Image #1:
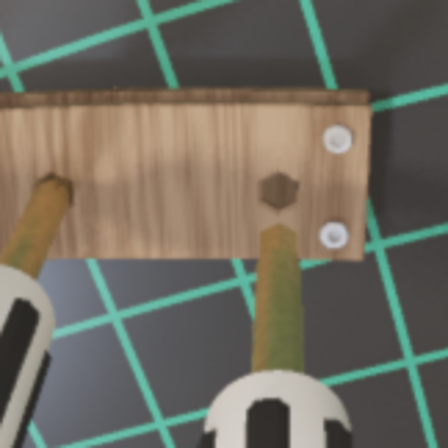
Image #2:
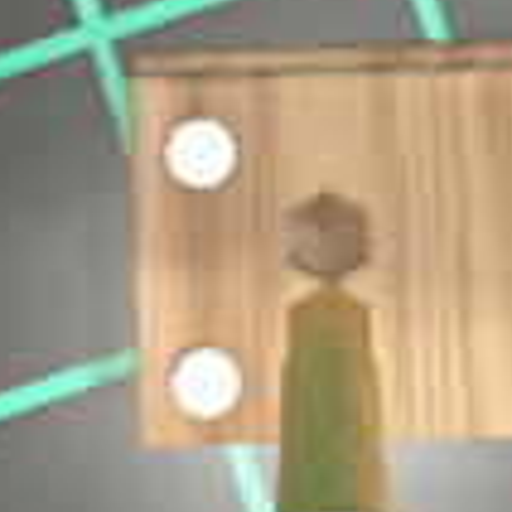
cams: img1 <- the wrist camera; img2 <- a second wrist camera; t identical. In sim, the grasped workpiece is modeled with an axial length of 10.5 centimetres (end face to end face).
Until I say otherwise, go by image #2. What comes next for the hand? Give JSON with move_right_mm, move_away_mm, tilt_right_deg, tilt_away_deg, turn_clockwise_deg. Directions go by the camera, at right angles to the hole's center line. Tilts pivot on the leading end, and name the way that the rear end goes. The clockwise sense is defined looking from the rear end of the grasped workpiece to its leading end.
{"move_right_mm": 0.0, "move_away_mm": -0.1, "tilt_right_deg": 0, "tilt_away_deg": 0, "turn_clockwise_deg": 0}
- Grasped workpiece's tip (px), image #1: (278, 240)
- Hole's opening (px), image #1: (279, 192)
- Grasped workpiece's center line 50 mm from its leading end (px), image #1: (277, 417)
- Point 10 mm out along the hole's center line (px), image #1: (279, 215)
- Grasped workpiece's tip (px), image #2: (329, 327)
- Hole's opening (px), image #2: (326, 239)
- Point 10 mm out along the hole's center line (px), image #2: (328, 280)
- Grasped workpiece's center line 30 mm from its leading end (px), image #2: (332, 499)
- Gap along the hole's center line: 20.1 mm
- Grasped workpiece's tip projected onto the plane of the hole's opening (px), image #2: (327, 241)
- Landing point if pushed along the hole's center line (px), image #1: (279, 192)
